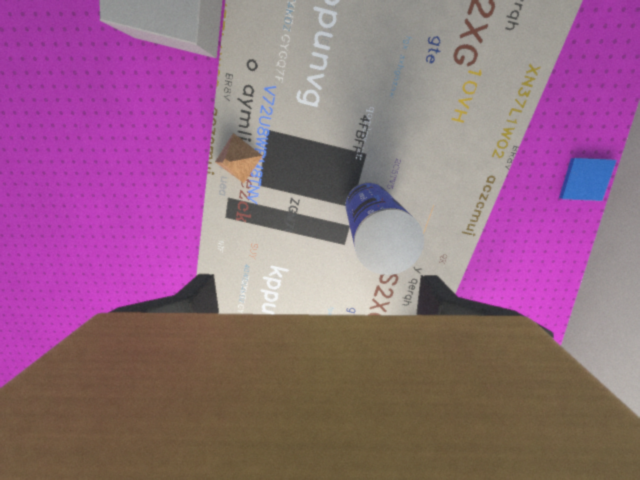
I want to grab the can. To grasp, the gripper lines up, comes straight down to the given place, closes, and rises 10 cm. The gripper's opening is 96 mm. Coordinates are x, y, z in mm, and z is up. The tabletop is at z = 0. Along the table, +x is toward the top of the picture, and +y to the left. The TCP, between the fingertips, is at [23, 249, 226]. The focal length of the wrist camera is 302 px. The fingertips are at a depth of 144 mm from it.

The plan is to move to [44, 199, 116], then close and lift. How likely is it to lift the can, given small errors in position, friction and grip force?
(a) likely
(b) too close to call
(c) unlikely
c
